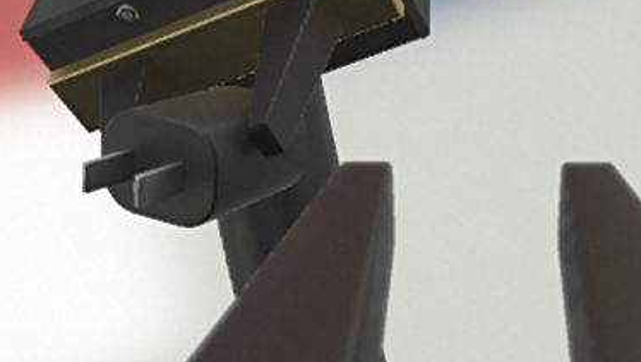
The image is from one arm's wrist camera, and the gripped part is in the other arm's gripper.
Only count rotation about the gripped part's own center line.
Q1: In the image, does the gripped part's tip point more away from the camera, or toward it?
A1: toward

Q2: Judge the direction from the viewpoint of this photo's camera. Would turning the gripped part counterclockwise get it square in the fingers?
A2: yes

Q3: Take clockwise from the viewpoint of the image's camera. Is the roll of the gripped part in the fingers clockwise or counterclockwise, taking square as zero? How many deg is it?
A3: clockwise, 28°
